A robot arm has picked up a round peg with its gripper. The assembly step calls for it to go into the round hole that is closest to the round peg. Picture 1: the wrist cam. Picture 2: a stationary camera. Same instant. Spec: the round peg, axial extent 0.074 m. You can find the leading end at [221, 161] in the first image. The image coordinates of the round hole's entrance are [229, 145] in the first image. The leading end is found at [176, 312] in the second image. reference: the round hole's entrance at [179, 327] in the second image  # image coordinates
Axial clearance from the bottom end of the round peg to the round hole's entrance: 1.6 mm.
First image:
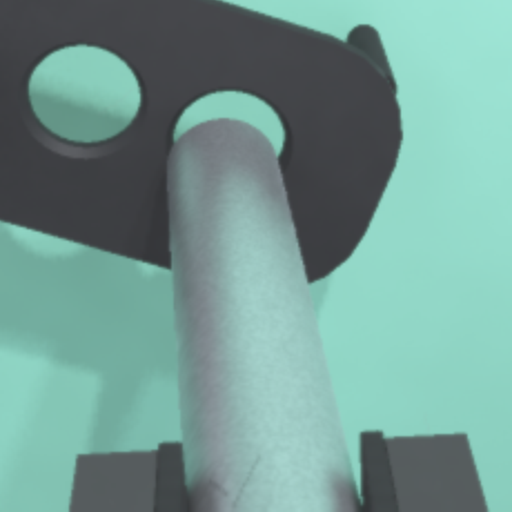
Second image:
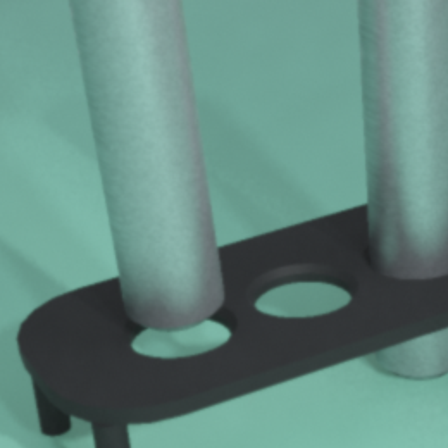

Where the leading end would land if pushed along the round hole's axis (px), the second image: [177, 321]

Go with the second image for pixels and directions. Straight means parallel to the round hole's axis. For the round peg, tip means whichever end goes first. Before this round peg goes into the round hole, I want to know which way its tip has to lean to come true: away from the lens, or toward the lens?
Toward the lens

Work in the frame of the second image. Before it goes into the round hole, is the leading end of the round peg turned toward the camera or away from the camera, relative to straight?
away
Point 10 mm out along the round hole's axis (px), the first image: [230, 182]
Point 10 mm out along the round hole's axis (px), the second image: [172, 267]
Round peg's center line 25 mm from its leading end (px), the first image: [236, 265]
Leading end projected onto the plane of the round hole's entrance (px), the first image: [221, 156]
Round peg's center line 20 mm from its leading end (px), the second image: [156, 192]

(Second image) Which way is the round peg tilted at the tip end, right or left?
Right

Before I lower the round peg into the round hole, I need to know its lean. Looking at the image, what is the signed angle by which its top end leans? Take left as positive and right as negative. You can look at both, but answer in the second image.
2°

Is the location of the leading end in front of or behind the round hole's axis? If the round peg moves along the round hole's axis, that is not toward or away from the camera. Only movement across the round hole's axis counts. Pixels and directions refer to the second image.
Behind

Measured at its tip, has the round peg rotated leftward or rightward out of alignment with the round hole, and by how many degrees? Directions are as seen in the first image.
Leftward, 3°

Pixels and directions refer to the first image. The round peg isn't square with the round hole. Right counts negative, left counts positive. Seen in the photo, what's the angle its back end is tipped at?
-3°

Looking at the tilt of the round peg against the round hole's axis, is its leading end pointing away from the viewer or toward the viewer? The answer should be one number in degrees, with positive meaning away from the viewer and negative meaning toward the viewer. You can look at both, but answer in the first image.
1

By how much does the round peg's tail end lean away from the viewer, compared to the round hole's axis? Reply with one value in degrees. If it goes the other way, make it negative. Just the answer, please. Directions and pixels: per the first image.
-1
